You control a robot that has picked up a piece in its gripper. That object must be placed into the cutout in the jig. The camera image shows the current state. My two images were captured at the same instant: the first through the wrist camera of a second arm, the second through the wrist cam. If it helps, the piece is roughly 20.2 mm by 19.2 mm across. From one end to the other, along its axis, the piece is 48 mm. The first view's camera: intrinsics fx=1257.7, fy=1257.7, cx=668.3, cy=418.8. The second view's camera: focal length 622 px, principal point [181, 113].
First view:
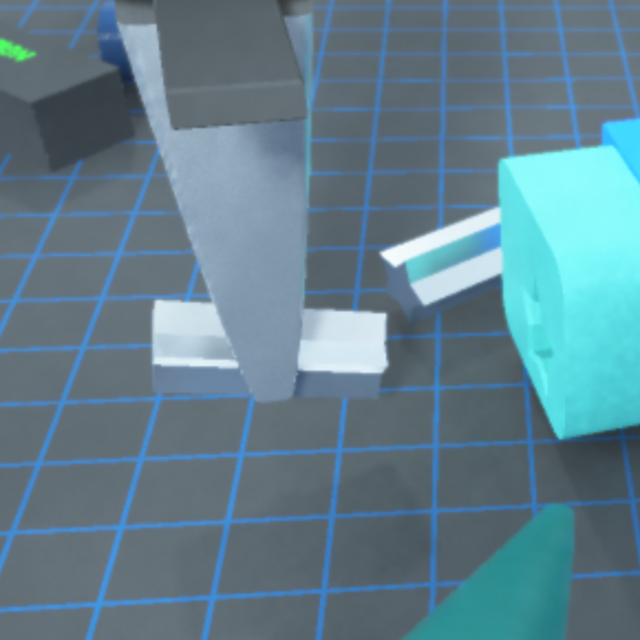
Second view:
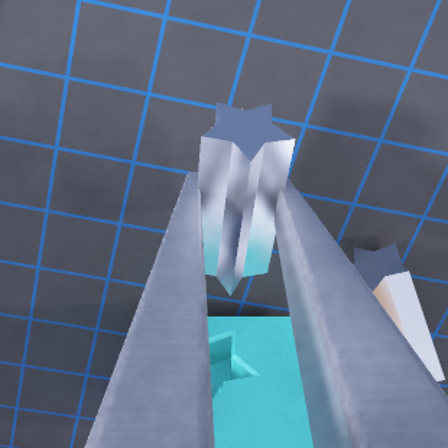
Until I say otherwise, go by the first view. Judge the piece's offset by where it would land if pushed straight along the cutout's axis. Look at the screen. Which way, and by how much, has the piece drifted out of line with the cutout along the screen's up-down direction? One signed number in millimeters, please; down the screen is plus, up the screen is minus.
-1.8 mm
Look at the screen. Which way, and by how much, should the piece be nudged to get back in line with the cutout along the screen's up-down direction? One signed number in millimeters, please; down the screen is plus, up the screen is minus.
+1.8 mm
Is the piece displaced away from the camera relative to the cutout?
Yes
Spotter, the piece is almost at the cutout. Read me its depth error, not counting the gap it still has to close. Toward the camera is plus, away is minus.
-4.6 mm
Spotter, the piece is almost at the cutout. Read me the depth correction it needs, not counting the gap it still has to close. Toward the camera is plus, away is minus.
+4.6 mm
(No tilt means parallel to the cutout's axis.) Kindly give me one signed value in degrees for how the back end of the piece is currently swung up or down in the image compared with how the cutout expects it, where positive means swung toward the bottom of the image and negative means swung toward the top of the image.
-12°
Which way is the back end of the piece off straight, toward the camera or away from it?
Toward the camera, by 6°.
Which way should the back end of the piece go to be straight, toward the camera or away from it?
Away from the camera, by 6°.
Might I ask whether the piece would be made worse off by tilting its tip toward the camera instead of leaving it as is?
No
